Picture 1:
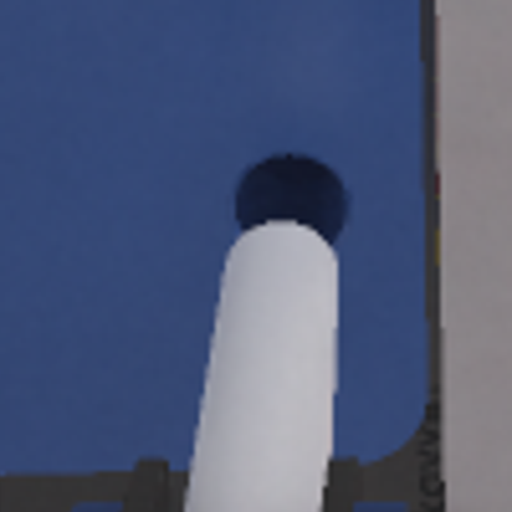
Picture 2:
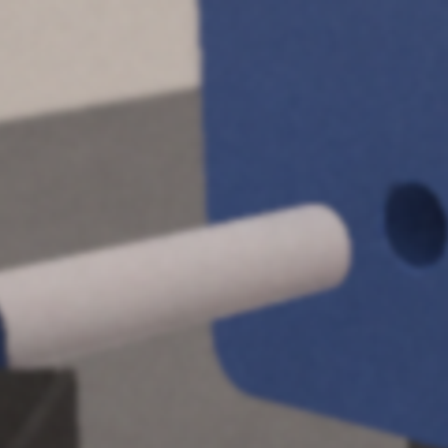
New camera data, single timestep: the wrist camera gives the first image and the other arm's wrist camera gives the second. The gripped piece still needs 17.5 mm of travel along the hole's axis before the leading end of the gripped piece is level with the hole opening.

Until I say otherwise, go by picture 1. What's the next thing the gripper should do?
It's lined up and straight, so guide it straight in.
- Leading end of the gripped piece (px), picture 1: (281, 274)
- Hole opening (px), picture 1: (290, 210)
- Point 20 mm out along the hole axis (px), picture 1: (283, 287)
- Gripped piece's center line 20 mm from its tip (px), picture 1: (272, 364)
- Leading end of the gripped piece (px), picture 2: (319, 246)
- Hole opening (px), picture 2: (412, 226)
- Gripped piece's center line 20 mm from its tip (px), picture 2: (201, 275)
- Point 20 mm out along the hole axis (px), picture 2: (306, 252)
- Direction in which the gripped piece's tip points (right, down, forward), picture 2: [0.67, -0.16, 0.72]
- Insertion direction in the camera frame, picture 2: [0.67, -0.16, 0.72]
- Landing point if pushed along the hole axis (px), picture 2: (410, 224)
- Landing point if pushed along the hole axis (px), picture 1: (288, 208)
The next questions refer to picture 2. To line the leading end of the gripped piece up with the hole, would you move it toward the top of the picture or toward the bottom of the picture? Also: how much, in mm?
0.3 mm down
